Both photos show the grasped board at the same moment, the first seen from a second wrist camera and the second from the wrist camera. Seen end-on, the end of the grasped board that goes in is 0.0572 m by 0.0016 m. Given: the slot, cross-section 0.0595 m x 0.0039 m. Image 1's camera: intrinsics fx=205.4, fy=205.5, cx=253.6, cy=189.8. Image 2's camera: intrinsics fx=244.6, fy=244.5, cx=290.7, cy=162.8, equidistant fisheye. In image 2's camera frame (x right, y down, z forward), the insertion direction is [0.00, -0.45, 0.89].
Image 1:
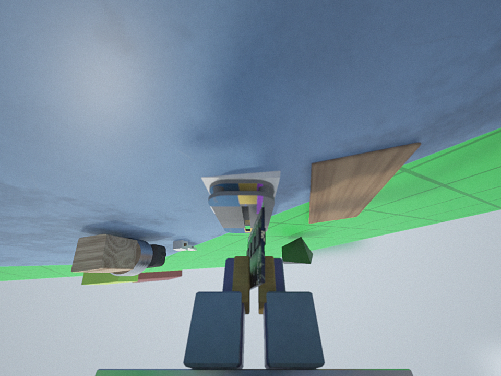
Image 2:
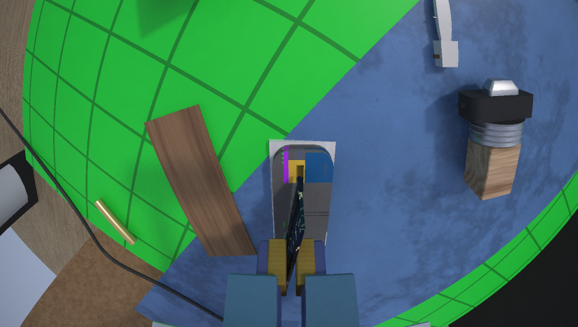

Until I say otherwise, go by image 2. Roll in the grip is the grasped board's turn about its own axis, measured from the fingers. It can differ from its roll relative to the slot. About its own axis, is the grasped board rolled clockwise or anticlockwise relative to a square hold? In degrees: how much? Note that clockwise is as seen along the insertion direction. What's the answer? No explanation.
9 degrees clockwise
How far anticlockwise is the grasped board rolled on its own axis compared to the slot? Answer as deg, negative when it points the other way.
-9
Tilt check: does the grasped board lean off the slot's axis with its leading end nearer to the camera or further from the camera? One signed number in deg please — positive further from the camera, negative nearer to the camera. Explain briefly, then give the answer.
If it were straight, the grasped board would be seen about 39° from end-on
It's seen about 45° from end-on
Its back end leans 45 - 39 = 6° further from the camera, so its leading end points nearer to the camera
=> -6
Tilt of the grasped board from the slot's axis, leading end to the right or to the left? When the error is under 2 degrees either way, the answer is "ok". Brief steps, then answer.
Leading end at (290, 216)
30 mm back along its center line: (291, 259)
If it were straight, that would be at (290, 254)
The difference has a component of 1.1 px to the right
At about 2.09 px/mm, that's 1.1 / 2.09 = 0.5 mm
Its back end leans asin(0.5 / 30) = 1° that way, so its leading end points to the left
=> ok
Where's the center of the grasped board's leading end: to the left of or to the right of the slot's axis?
Left
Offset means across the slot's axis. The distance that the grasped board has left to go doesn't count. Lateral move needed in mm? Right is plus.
4.9 mm
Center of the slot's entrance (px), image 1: (246, 221)
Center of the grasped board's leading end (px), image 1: (254, 225)
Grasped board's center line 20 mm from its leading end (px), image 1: (253, 258)
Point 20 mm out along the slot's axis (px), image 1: (246, 253)
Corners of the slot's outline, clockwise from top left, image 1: (241, 206), (248, 206), (250, 231), (245, 231)
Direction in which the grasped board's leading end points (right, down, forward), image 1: [0.02, -0.87, 0.50]
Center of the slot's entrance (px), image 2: (299, 211)
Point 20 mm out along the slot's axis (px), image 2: (300, 234)
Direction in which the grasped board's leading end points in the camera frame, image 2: [-0.02, -0.54, 0.84]
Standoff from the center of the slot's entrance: 3.2 mm
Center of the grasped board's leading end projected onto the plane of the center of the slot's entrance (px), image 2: (290, 212)
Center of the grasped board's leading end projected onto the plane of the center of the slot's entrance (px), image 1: (254, 220)
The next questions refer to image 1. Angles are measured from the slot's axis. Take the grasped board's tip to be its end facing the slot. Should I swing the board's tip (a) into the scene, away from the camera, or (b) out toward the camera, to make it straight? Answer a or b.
b
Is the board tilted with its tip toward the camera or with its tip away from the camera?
It's tilted 6° with its tip away from the camera.
